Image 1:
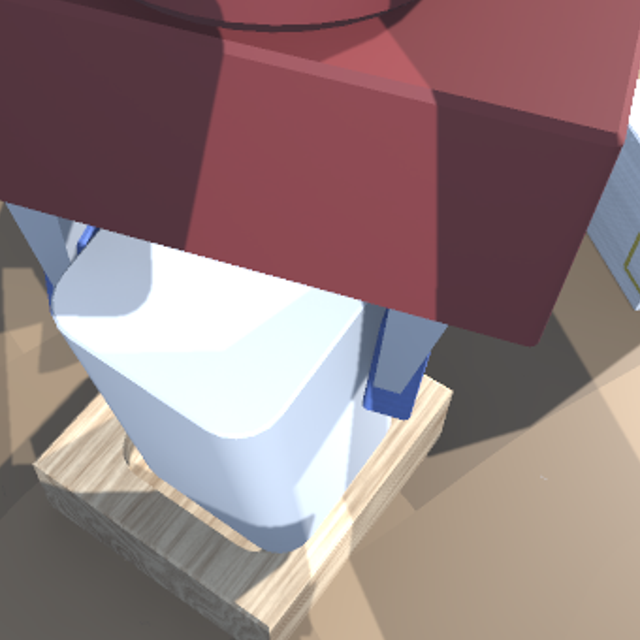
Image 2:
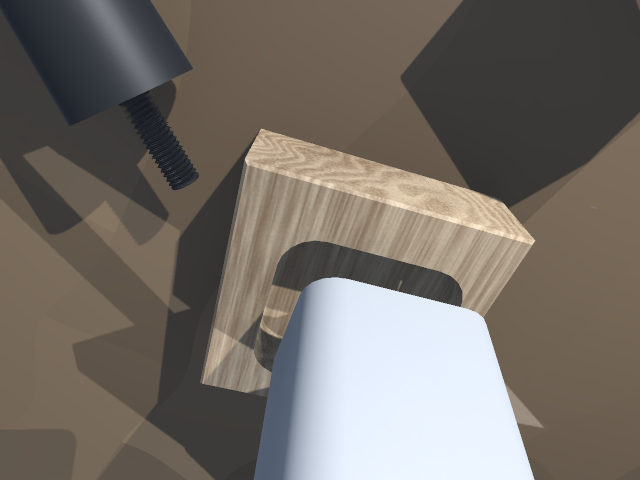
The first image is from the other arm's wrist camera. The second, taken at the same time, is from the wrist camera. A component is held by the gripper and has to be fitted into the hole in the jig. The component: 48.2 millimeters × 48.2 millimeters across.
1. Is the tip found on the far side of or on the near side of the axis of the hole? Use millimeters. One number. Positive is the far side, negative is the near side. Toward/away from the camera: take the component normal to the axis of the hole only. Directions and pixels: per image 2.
+1.7

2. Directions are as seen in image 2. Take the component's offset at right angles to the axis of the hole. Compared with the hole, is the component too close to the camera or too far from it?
Too far

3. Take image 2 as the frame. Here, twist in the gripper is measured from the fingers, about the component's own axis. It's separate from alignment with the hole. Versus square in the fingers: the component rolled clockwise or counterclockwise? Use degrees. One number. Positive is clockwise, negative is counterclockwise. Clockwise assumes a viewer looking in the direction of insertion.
+17.9

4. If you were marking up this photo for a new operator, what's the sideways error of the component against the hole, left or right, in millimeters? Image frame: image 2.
Right, 4.7 mm

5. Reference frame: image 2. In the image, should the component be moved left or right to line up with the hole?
Left

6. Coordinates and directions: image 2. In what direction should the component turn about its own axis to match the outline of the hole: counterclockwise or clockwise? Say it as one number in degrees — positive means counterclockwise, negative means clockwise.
+0.6

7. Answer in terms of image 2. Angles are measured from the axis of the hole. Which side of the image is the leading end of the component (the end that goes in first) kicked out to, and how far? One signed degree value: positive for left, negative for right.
-3.4°

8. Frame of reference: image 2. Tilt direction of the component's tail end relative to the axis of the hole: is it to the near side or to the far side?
Far side

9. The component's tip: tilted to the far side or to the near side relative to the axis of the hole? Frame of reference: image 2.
Near side

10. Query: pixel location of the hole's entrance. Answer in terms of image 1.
(249, 434)

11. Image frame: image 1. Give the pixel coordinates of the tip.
(266, 432)

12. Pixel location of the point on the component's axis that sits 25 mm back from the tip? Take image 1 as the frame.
(255, 394)

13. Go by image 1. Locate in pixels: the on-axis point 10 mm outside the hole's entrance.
(249, 414)

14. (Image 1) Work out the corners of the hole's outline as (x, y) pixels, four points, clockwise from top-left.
(229, 315), (393, 414), (272, 569), (105, 454)

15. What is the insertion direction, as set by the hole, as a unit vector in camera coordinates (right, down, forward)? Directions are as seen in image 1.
[0.05, 0.48, 0.88]

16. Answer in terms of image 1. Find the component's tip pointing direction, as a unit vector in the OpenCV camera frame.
[0.15, 0.34, 0.93]

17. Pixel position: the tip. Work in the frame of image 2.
(371, 347)

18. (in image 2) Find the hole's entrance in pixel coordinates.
(352, 328)

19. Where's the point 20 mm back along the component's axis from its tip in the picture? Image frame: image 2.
(374, 420)

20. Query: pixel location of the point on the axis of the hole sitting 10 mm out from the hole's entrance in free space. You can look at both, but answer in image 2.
(354, 355)

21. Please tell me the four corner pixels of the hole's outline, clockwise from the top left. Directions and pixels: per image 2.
(286, 231), (477, 281), (401, 401), (247, 368)

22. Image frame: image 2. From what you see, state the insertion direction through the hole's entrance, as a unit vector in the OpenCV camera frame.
[0.02, -0.52, 0.85]

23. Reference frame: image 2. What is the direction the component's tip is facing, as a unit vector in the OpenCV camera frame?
[0.06, -0.66, 0.75]

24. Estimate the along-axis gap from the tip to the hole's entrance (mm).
5.9

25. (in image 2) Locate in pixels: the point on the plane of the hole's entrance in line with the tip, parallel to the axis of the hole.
(369, 331)

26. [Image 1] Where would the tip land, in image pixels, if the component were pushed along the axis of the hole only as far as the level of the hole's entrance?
(266, 444)
